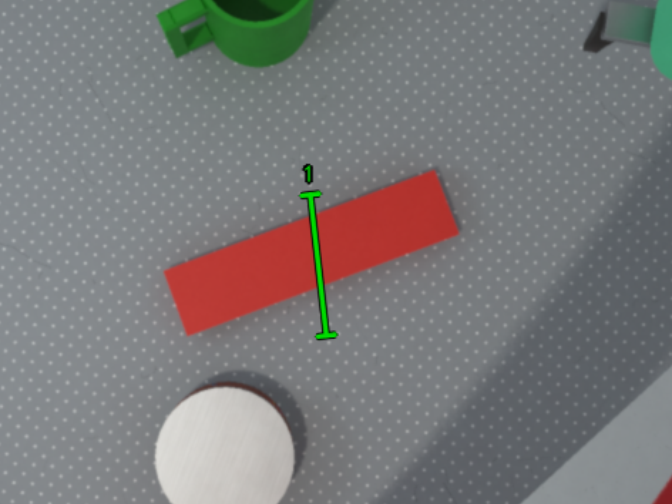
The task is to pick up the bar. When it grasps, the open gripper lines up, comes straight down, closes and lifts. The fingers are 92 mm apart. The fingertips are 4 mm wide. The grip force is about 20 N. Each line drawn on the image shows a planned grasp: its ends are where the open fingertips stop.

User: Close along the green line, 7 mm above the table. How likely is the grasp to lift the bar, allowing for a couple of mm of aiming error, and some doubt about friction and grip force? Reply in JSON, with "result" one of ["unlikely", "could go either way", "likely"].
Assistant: {"result": "likely"}
